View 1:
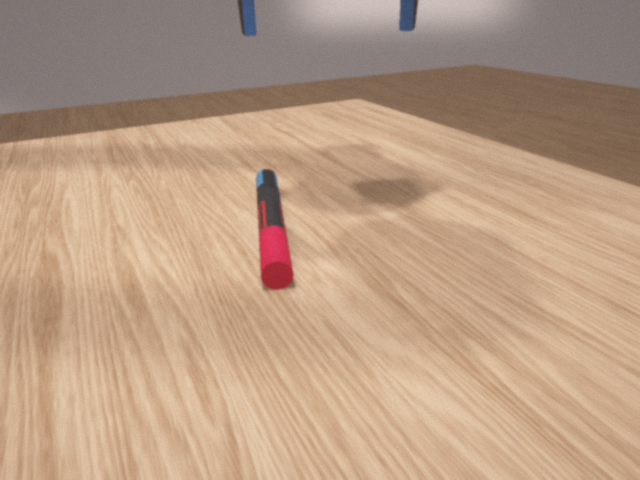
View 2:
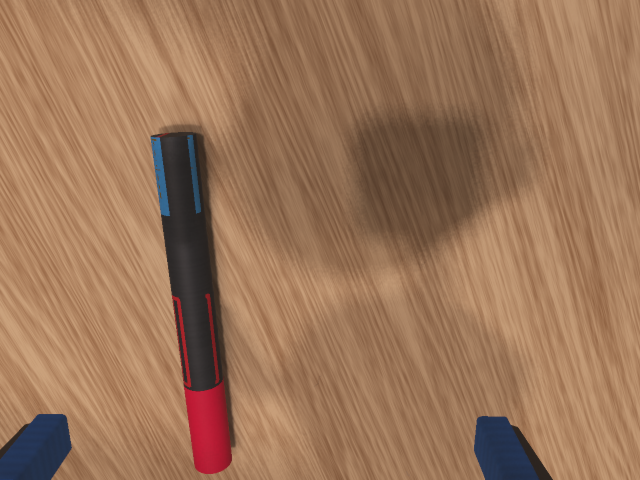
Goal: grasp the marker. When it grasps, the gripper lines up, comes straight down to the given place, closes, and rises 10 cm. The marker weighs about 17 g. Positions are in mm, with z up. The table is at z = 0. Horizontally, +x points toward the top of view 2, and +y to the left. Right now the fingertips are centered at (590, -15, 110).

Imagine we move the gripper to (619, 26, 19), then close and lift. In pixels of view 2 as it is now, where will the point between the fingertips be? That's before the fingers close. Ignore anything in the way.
(177, 193)

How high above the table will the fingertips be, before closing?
19 mm

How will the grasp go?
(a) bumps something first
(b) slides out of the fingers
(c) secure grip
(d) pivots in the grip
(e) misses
e

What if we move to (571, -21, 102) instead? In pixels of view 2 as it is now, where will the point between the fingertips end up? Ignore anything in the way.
(305, 478)

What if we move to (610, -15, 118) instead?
(264, 364)

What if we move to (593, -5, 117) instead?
(214, 441)

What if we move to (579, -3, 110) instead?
(220, 476)
